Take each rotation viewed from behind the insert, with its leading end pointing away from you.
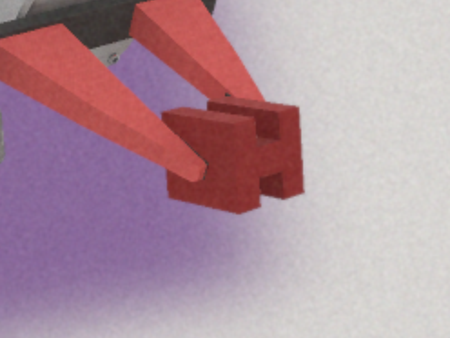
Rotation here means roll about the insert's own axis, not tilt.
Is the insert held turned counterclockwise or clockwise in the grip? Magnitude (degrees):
Counterclockwise, 4°
